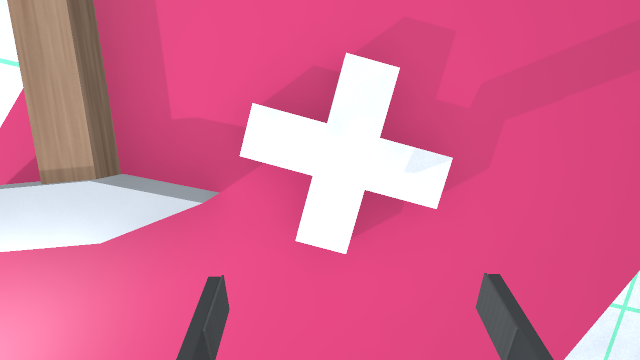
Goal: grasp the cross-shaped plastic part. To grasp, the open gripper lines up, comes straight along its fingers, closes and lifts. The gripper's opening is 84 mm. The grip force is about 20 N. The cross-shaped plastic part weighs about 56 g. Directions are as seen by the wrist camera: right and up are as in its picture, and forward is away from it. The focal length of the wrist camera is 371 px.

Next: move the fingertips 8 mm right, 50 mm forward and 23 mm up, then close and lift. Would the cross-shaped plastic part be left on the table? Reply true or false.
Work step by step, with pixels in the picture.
Open fingertips: (270, 211) and (450, 210)
Their height above the table: 10 mm
Way in: clear.
The fingers overlap it by 11 mm from their tips.
Width at the pads: 64 mm
Once gripped, the pads press on it about 15° from head-on.
Weight: about 56 g
Center of mass: (344, 155)
The pads can hold that.
Answer: false

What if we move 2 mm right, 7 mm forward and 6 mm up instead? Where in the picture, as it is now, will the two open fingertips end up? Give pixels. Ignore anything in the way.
(237, 268) and (477, 266)

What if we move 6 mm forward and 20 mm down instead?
(231, 343) and (472, 341)

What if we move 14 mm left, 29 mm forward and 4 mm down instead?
(209, 280) and (414, 279)

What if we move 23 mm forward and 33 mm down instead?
(241, 357) and (454, 356)

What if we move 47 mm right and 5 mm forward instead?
(367, 288) and (610, 286)
